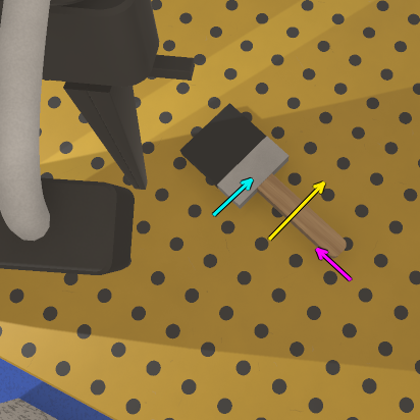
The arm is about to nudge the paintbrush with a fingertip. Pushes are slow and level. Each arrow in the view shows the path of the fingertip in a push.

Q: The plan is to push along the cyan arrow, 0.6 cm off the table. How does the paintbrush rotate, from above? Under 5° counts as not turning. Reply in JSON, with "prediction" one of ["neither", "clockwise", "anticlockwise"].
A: {"prediction": "neither"}
